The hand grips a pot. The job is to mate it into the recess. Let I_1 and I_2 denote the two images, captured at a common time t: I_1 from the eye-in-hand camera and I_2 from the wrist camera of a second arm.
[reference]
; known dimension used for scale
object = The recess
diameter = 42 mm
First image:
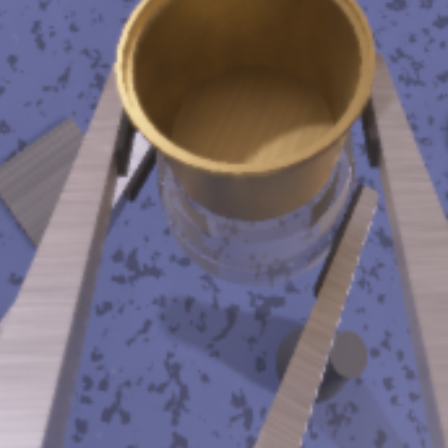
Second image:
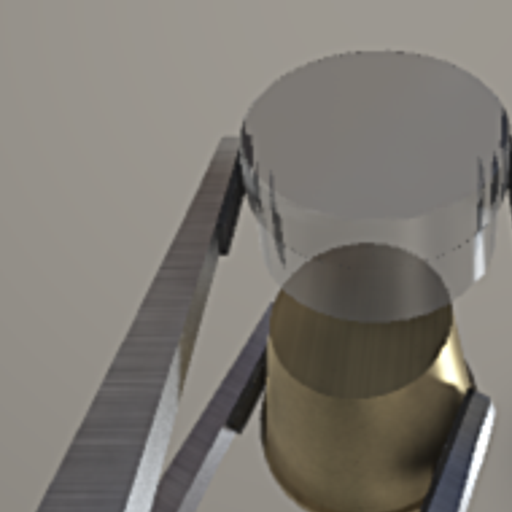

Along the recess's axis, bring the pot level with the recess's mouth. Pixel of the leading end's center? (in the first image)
[256, 172]
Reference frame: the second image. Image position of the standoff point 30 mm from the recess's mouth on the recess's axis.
[381, 326]
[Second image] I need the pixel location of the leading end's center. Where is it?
[361, 313]
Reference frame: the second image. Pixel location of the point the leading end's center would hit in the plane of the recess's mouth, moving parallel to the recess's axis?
[358, 248]
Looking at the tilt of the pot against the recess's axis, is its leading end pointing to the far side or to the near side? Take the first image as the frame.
Near side
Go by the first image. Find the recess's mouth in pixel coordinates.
[254, 142]
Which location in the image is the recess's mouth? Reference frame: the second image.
[378, 224]
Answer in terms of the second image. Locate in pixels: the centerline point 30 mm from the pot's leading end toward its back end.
[369, 402]
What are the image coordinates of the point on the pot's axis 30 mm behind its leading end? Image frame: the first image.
[246, 60]
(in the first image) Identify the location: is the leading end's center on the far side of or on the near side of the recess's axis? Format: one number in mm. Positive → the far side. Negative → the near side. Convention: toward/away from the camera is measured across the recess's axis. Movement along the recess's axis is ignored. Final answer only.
-7.4
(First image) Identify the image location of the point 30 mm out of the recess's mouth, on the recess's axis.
[249, 81]
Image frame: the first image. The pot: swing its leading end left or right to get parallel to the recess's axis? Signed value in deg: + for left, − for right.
0
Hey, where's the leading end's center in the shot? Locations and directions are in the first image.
[253, 136]
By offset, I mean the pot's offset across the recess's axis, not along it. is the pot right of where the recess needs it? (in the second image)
no
